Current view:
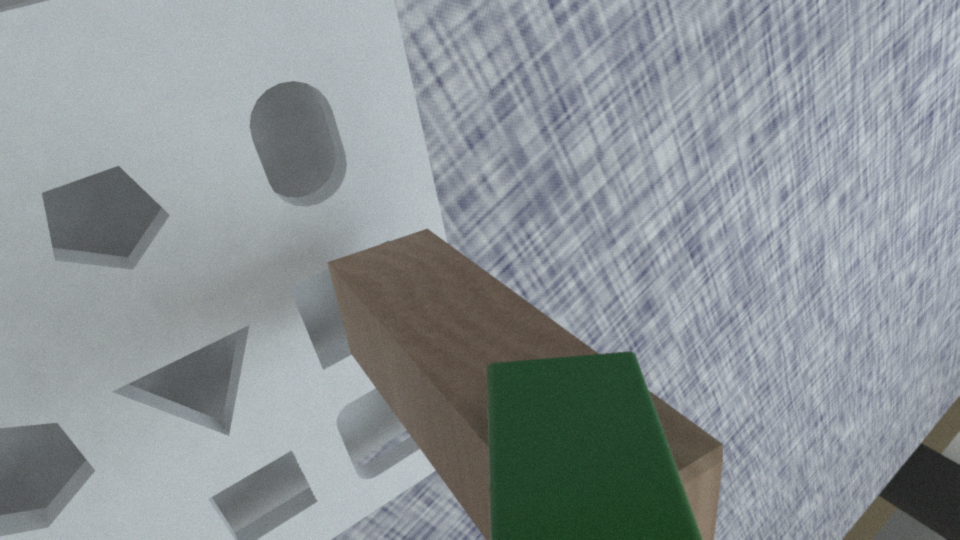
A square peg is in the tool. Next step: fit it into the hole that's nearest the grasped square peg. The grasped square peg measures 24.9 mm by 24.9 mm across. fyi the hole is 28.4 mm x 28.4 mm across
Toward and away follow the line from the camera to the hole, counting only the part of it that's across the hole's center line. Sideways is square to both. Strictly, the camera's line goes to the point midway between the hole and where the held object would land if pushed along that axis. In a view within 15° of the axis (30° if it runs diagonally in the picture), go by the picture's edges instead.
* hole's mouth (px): [355, 306]
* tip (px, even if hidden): [386, 289]
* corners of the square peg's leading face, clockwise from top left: [331, 263], [421, 232], [434, 311], [352, 344]
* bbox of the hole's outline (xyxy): [289, 240, 412, 370]
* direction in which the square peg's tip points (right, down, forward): [-0.50, -0.37, 0.78]
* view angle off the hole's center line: 37°
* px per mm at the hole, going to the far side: 3.0
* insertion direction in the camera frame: [-0.56, -0.40, 0.73]
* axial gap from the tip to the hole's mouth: 16.8 mm
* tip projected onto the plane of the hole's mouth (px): [357, 261]
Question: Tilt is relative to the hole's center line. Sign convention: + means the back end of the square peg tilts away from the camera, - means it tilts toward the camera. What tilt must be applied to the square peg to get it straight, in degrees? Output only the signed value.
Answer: +4
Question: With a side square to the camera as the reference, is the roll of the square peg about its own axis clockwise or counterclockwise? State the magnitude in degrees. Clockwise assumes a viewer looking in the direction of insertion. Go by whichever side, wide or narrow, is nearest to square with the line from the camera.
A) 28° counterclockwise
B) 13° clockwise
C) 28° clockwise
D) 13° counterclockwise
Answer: C
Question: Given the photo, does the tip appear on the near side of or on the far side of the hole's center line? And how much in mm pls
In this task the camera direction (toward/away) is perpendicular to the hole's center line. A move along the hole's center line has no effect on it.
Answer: near side, 9.9 mm
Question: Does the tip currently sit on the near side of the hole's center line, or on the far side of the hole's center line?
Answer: near side
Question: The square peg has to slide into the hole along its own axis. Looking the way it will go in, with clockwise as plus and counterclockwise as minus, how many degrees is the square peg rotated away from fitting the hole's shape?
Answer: +6°
